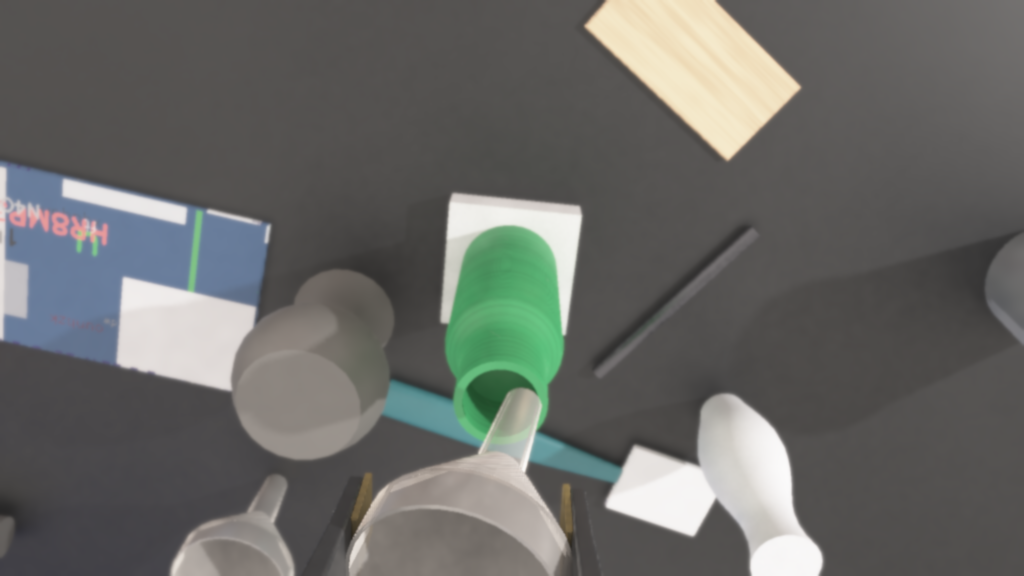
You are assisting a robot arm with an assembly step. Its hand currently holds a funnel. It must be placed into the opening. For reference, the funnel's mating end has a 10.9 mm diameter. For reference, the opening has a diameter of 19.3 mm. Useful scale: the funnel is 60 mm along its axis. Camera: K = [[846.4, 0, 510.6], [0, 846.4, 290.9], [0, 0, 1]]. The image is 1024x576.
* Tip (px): (523, 403)
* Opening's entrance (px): (500, 403)
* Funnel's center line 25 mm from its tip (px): (498, 469)
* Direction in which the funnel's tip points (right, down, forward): [0.22, -0.45, 0.87]
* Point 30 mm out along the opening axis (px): (496, 472)
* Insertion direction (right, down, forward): [0.02, -0.37, 0.93]
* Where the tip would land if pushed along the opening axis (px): (523, 385)
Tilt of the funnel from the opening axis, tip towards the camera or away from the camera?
Towards
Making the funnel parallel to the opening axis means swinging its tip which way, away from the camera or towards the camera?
Away
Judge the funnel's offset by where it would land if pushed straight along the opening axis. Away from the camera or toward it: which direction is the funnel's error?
Toward the camera.
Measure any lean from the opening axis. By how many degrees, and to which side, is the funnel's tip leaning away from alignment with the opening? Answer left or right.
11 degrees, right
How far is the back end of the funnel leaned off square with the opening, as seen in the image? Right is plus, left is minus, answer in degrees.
-11°
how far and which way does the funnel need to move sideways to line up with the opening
5.6 mm left
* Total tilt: 13 deg
